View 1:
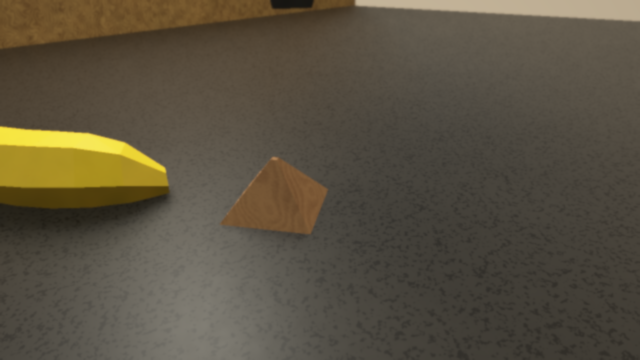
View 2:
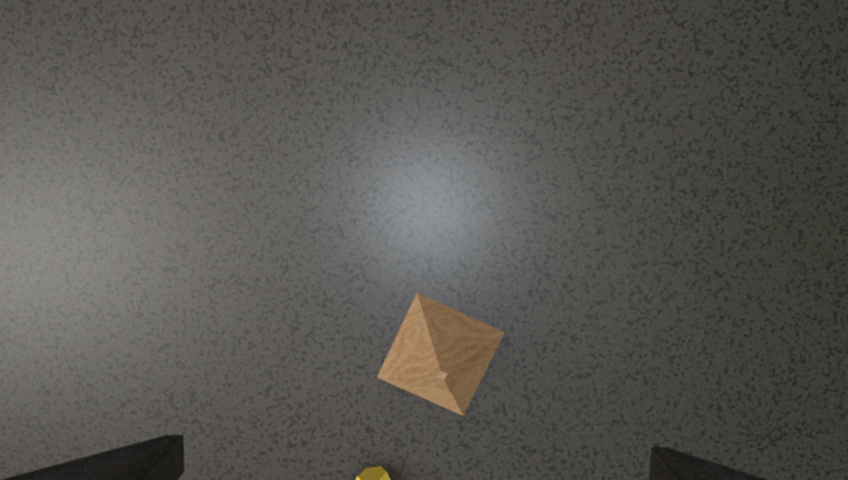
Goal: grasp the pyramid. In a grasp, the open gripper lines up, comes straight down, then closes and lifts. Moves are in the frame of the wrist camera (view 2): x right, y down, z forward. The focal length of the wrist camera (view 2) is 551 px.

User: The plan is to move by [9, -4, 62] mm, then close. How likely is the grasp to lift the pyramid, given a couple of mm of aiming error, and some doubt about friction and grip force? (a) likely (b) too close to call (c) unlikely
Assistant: c
